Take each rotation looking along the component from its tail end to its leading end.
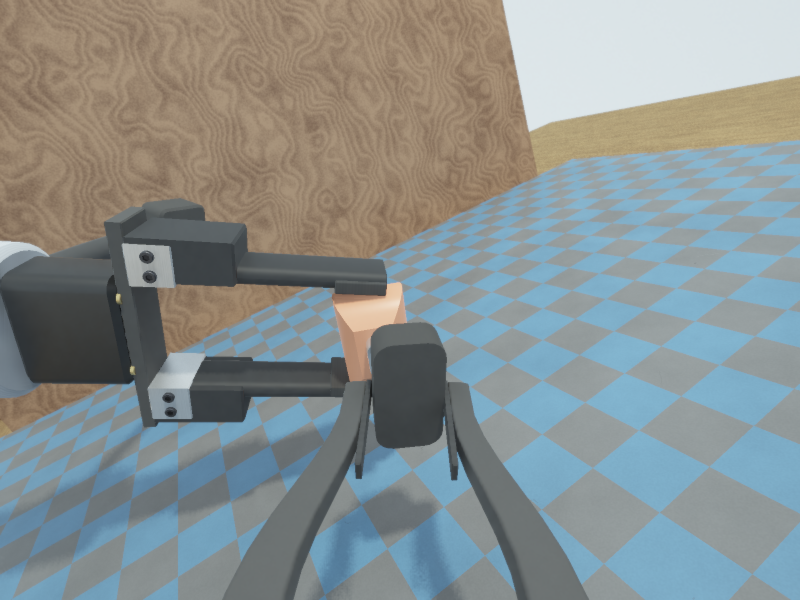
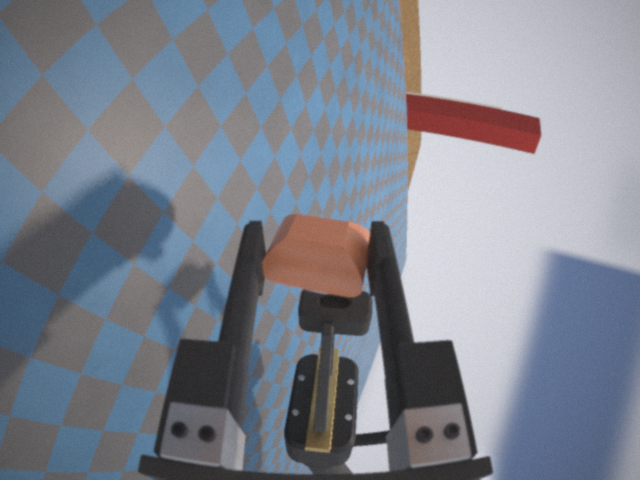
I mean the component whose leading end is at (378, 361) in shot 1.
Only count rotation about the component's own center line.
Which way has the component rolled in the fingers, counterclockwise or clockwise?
clockwise
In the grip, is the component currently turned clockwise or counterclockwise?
clockwise
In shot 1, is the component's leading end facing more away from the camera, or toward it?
toward
